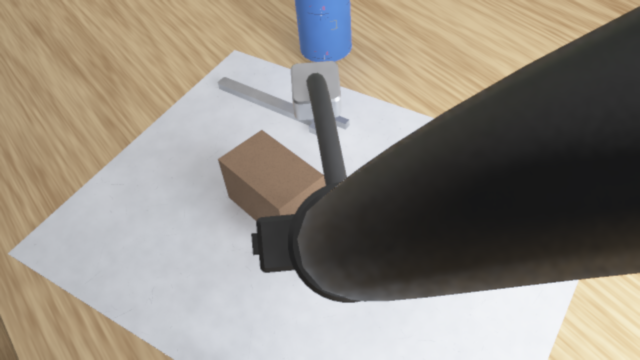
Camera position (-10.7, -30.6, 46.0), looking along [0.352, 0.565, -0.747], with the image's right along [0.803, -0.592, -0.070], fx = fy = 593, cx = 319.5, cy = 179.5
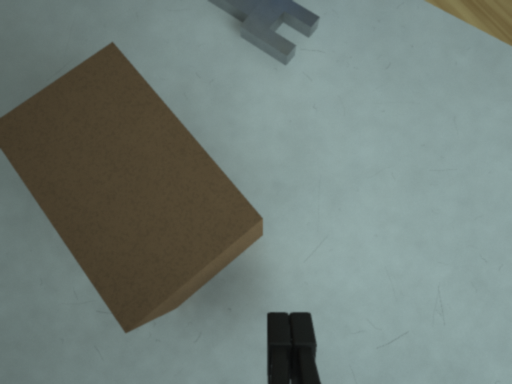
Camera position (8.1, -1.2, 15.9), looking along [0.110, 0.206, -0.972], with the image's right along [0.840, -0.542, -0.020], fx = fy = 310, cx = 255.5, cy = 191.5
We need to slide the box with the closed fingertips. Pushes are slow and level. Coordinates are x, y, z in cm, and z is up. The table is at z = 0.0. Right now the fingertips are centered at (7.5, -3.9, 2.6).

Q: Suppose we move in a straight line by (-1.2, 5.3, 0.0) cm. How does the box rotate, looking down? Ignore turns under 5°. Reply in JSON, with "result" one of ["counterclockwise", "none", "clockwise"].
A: {"result": "none"}

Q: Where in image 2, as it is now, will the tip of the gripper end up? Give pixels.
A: (195, 236)

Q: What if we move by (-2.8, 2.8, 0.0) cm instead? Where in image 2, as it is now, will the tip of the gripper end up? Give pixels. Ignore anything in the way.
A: (192, 309)

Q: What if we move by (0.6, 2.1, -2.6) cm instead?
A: (271, 276)

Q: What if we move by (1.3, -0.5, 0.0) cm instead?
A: (322, 325)
